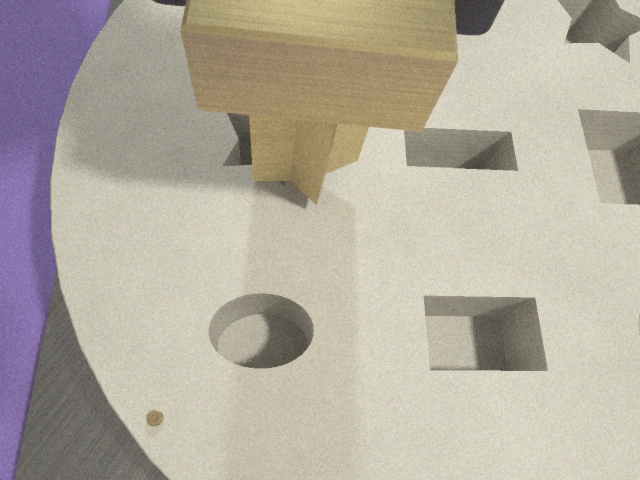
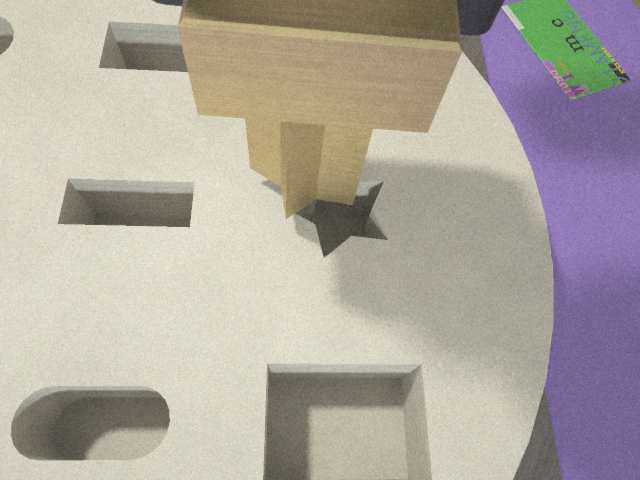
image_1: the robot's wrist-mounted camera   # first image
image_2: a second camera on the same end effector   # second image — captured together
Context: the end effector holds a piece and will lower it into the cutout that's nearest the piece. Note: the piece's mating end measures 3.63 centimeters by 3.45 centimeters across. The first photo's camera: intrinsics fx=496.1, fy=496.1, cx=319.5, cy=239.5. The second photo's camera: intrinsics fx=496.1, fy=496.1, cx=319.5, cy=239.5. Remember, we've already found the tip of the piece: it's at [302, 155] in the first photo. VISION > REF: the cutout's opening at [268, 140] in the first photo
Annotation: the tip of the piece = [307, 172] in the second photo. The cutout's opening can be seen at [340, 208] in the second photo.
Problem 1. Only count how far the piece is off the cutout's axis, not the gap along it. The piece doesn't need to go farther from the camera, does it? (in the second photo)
No, it doesn't.
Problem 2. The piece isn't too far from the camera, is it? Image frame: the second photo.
Yes, it is.
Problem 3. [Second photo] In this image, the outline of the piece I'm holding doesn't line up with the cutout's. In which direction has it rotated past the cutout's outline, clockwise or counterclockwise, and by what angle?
Clockwise, 3°.
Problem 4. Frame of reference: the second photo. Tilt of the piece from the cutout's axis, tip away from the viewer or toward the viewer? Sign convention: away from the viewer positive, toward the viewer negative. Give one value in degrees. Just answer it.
-1
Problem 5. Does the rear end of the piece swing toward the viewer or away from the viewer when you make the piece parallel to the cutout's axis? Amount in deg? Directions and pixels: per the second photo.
Toward, 1°
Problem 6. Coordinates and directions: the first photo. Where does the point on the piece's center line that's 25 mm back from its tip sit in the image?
[307, 111]
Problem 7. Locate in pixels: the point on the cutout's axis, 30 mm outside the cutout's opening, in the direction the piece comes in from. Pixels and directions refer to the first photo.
[268, 84]
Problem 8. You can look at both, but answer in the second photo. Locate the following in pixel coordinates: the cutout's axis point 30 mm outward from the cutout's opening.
[352, 159]
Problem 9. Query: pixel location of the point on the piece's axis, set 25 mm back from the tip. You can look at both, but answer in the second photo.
[311, 124]
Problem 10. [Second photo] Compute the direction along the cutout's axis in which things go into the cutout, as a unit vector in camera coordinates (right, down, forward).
[-0.08, 0.41, 0.91]
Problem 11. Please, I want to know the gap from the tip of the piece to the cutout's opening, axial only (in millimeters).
6.5 mm
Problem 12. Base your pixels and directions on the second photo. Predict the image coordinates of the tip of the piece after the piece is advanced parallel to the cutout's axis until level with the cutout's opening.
[306, 182]
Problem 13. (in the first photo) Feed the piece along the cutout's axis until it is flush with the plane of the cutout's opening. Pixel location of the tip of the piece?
[301, 165]
